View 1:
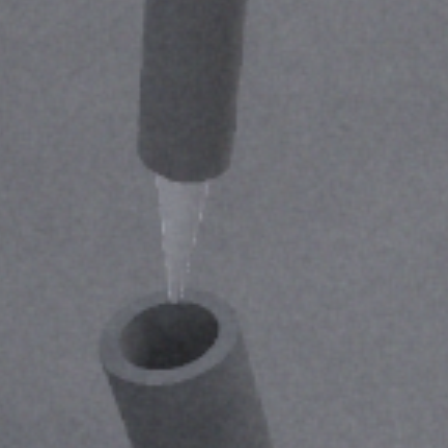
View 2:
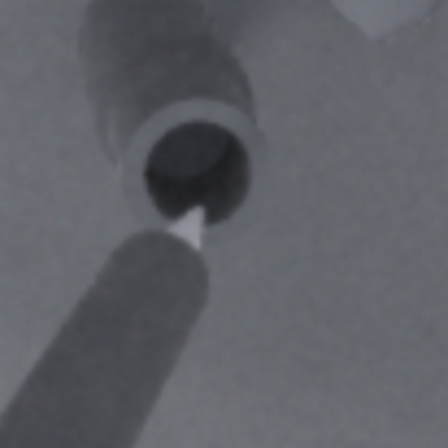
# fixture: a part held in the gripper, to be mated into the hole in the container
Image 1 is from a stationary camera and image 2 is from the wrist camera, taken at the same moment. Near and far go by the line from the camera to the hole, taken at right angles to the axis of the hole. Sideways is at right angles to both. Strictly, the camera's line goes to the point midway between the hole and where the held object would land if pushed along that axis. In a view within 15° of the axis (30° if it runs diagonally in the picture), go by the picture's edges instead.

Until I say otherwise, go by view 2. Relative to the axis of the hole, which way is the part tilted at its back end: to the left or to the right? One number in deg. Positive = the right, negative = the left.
-16
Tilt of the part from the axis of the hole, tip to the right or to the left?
right
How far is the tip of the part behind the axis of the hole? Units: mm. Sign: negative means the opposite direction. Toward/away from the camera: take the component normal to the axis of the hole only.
2.7
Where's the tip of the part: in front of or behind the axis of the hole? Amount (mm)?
behind, 2.7 mm
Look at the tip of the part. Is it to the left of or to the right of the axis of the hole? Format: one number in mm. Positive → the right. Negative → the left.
-1.2
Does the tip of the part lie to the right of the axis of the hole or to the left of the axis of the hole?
left
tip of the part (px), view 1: (174, 300)
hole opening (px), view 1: (168, 335)
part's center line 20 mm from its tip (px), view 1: (185, 145)
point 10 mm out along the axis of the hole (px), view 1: (144, 259)
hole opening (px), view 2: (198, 174)
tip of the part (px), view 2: (199, 211)
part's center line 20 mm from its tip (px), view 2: (156, 284)
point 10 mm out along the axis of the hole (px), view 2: (209, 203)
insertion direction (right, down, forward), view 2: [-0.05, -0.09, 0.99]
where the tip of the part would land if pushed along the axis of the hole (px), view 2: (197, 205)
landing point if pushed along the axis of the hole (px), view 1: (179, 315)
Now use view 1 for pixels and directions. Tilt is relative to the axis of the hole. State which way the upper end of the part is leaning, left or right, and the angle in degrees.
Right, 15 degrees
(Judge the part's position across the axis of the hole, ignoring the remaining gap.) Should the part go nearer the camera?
Yes
